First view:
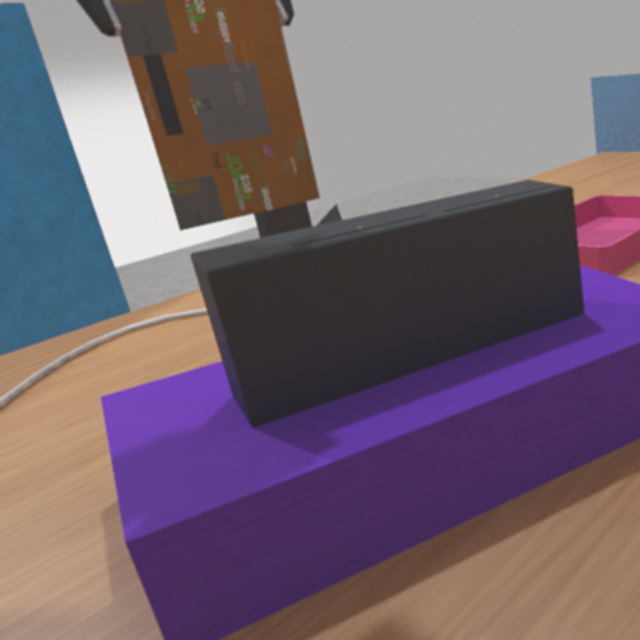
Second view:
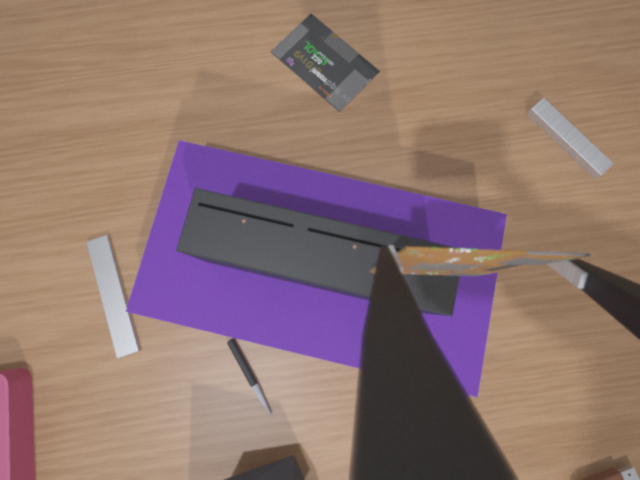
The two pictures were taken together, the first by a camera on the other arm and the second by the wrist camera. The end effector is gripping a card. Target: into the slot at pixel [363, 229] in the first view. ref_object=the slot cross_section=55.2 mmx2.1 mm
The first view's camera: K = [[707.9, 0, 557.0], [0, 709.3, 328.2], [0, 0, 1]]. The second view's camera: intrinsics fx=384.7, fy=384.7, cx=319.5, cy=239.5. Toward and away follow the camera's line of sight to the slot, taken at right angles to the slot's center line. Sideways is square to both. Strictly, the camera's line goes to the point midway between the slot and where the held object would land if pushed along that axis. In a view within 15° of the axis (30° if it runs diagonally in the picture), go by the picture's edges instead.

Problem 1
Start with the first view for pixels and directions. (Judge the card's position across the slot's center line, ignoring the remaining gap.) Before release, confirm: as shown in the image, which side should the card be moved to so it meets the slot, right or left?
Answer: Right
